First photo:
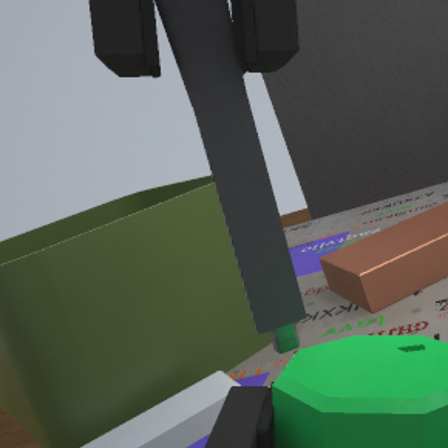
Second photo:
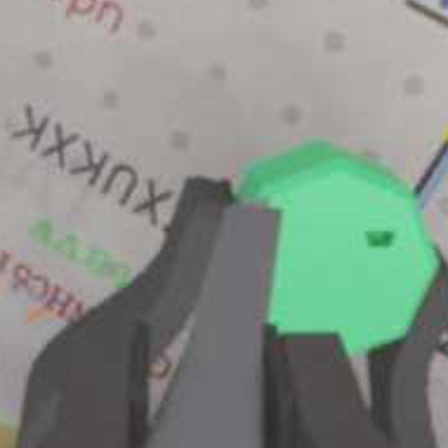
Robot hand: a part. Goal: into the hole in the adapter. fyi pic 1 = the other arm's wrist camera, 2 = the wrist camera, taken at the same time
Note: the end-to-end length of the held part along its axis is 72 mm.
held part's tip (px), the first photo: [288, 348]
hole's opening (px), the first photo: [412, 348]
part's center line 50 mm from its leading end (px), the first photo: [212, 74]
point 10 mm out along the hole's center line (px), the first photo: [410, 293]
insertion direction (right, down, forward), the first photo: [0.04, 1.00, 0.02]
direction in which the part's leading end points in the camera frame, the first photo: [0.23, 0.96, 0.16]
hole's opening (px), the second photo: [379, 239]
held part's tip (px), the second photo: [257, 203]
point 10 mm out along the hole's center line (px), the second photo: [398, 261]
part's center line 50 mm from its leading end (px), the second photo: [221, 368]
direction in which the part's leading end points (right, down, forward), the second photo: [0.21, -0.18, 0.96]
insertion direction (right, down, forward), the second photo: [-0.02, -0.10, 0.99]
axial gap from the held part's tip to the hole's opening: 0.7 mm
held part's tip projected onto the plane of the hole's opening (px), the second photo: [256, 202]
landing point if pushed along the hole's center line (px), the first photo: [288, 352]
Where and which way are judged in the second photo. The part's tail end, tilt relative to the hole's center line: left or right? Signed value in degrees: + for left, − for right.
13
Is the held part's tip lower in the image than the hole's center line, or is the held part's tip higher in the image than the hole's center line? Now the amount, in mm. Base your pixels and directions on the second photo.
higher, 6.6 mm
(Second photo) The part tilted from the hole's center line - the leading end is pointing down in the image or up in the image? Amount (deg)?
up, 4 degrees
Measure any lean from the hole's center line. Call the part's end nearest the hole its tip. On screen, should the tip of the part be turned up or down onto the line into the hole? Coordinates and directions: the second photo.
down
